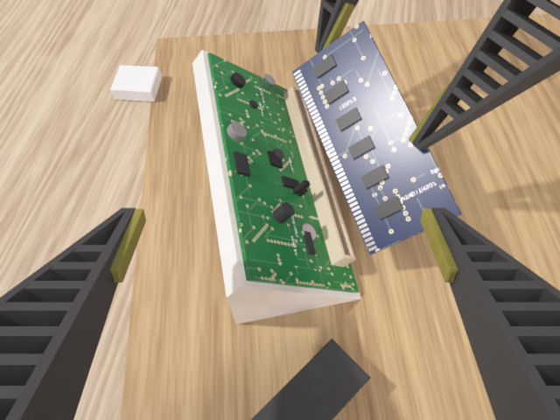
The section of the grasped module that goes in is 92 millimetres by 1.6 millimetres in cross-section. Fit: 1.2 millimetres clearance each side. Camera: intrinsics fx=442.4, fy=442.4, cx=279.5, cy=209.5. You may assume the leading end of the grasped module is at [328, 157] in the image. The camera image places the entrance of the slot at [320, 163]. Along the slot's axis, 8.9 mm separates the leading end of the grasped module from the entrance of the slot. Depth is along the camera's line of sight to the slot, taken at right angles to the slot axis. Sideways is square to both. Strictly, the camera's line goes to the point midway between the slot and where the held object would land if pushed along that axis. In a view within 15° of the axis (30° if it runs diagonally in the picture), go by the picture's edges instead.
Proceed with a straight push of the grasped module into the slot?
No. Tilt the grasped module's back end 9° up in the image and 10° towards the camera, pivoting on its leading end. Twist it 15° clockwise, as seen from its back end. Move the grasped module 6.9 mm away from the camera. Then push it straight in.

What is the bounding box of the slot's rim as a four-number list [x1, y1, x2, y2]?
[295, 89, 351, 255]

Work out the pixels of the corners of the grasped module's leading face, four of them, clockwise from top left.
[293, 75], [295, 77], [368, 249], [367, 249]

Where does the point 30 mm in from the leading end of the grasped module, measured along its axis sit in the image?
[390, 121]

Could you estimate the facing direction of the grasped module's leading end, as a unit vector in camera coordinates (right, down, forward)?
[-0.78, 0.44, 0.44]

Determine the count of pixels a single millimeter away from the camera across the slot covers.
1.1

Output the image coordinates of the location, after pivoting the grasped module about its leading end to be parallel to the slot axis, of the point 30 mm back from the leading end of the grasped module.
[380, 114]

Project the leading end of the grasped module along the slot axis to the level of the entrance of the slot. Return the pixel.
[315, 168]
